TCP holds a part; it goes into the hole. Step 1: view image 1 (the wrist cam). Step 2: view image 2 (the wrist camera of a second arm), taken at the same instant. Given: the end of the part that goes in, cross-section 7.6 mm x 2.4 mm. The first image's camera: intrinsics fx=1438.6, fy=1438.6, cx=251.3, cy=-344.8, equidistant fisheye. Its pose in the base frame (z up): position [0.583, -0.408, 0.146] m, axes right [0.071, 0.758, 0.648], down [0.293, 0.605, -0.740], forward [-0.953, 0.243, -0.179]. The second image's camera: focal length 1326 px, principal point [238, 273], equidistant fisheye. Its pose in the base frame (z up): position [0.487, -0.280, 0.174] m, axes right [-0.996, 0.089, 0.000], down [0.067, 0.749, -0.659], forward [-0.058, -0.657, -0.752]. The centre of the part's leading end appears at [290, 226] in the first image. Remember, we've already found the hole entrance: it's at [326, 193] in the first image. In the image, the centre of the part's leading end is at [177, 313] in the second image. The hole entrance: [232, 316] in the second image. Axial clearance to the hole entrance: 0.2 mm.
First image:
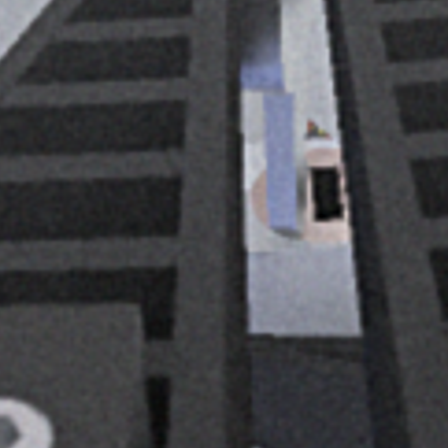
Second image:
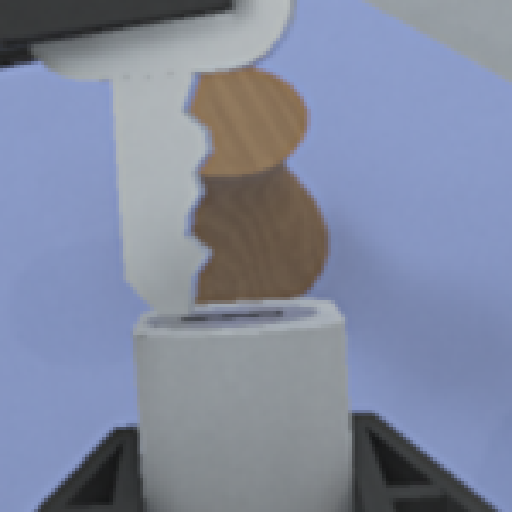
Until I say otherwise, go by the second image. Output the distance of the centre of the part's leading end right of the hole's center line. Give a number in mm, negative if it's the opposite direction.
-4.4
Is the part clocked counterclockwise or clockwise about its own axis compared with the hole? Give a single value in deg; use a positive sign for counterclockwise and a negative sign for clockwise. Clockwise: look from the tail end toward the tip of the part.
-11
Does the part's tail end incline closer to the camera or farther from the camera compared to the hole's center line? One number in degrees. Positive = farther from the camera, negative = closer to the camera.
-1
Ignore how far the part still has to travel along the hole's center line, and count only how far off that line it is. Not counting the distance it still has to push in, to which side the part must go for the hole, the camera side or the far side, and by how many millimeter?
To the camera side, 3.5 mm.
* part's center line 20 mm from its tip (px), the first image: [285, 33]
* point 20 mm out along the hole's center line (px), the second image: [215, 60]
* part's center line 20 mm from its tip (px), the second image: [160, 65]
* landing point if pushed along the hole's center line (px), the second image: [177, 315]
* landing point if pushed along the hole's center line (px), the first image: [290, 227]
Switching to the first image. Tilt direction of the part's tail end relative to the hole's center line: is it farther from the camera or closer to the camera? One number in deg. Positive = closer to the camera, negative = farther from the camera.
0
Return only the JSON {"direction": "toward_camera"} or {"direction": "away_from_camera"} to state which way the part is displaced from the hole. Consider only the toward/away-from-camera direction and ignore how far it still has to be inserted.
{"direction": "toward_camera"}
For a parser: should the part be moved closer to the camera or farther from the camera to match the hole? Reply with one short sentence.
It should be moved farther from the camera.
